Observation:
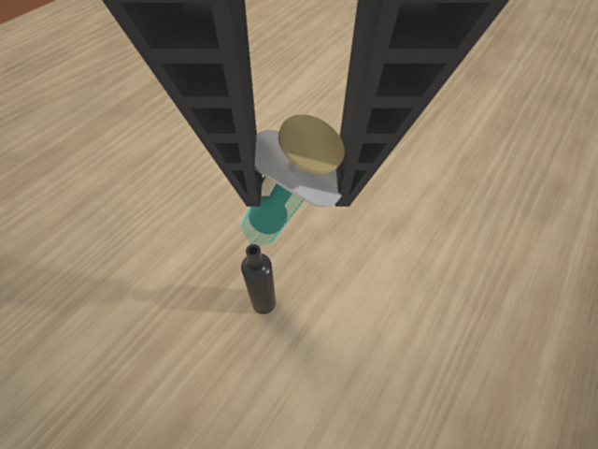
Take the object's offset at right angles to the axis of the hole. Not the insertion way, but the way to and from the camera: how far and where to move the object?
3.4 mm closer to the camera

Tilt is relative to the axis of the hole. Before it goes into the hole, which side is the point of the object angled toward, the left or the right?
It's angled toward the left.

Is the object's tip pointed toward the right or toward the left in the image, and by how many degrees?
Toward the left, 18°

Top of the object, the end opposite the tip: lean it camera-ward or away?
Away

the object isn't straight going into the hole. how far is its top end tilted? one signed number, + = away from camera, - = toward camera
-10°
